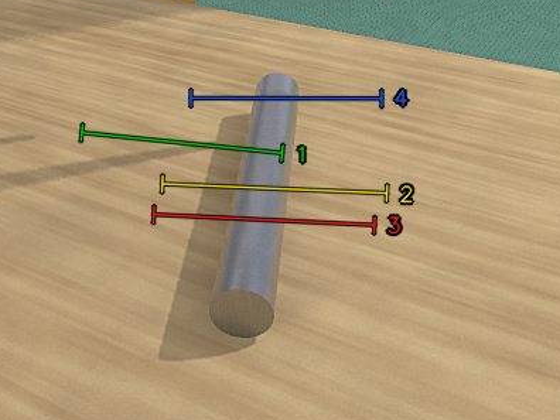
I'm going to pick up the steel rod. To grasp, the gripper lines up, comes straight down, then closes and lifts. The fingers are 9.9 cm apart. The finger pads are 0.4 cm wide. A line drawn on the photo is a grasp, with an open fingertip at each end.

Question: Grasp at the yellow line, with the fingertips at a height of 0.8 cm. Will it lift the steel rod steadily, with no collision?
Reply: Yes
